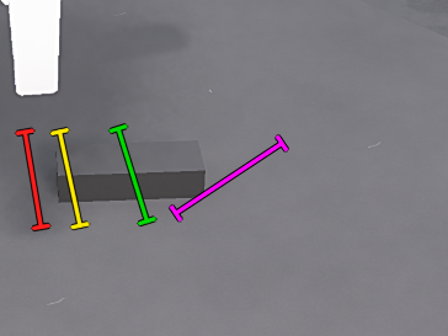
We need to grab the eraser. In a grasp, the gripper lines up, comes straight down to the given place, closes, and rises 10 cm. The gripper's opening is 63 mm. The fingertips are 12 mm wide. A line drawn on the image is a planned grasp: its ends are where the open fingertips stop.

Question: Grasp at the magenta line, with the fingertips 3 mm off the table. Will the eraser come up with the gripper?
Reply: No.
